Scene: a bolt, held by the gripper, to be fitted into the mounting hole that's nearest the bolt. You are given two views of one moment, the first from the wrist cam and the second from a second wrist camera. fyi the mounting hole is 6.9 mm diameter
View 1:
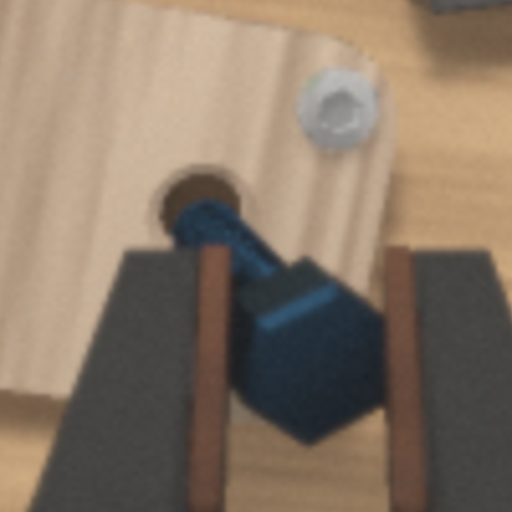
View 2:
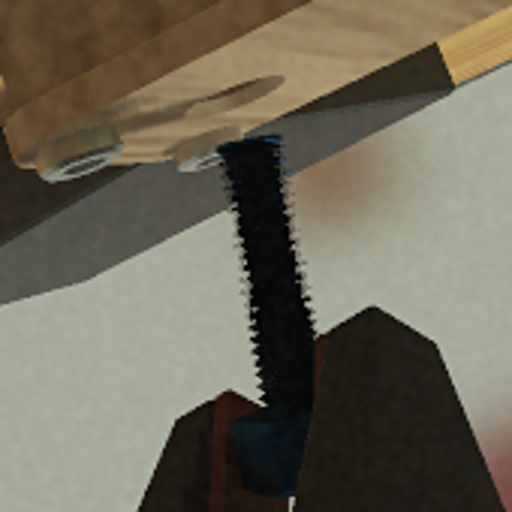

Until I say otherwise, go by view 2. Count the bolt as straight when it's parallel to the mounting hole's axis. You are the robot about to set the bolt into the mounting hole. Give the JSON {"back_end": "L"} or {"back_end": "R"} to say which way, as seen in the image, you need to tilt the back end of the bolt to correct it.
{"back_end": "R"}

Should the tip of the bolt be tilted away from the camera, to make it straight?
Yes
